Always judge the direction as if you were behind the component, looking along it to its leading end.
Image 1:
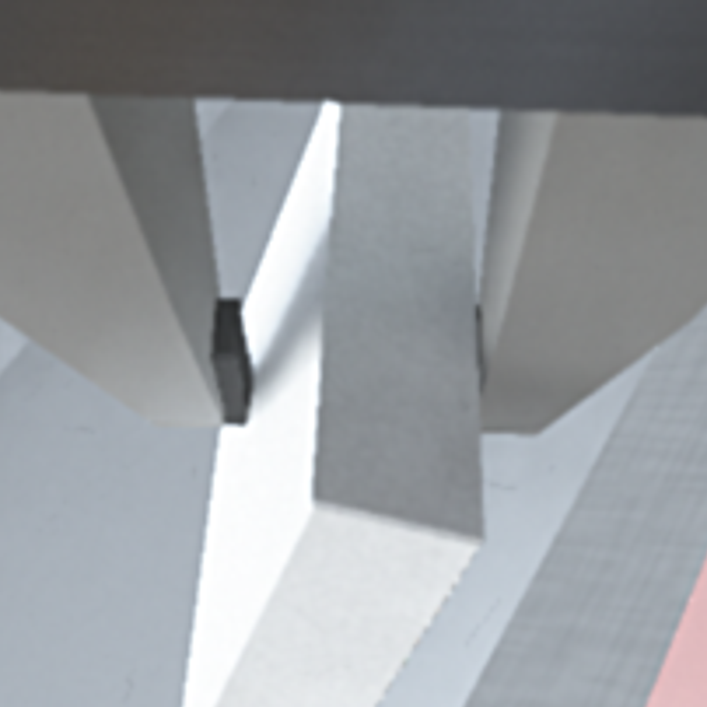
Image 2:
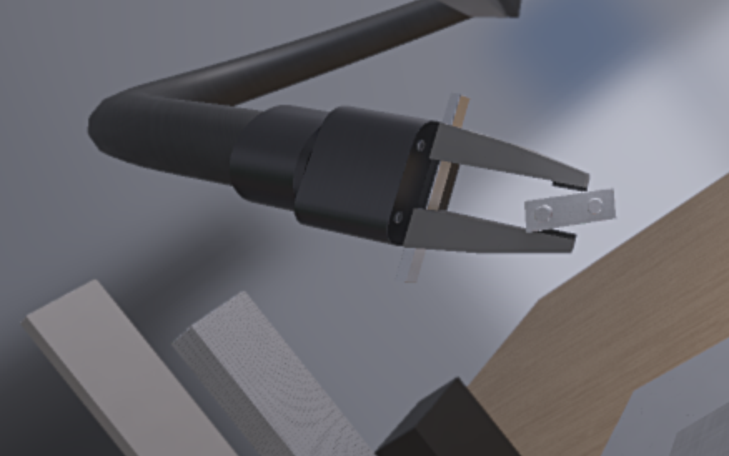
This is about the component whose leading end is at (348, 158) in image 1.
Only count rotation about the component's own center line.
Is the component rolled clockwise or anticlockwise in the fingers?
clockwise
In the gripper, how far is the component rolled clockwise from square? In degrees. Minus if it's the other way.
18.5
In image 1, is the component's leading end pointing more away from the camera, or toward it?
away
